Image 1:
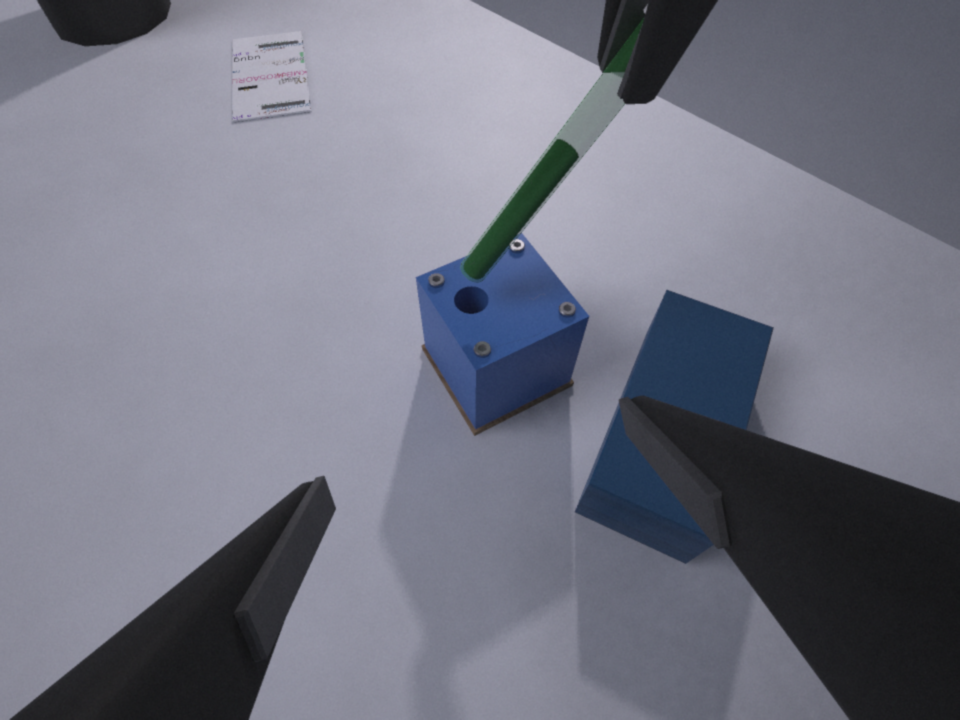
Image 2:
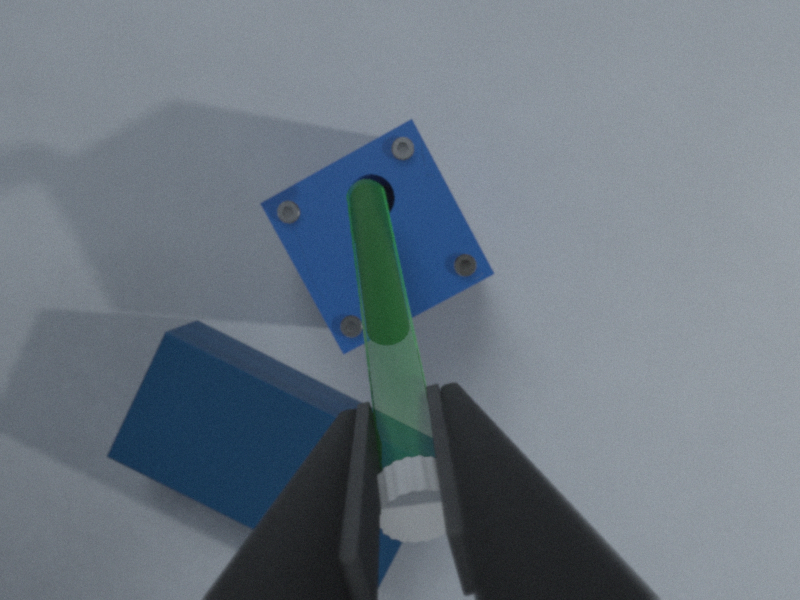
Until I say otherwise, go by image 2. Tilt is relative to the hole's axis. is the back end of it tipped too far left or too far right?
right

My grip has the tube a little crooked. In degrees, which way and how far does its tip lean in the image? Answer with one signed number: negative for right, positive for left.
8.6°

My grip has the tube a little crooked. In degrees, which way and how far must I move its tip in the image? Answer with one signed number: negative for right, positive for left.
-8.6°

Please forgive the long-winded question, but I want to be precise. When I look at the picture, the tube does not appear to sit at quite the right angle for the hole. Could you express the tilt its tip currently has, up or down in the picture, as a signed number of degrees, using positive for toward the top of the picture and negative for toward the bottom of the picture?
+31.5°

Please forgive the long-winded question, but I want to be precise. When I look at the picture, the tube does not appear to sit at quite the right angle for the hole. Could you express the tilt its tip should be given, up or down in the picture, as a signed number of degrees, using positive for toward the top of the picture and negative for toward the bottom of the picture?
-31.5°
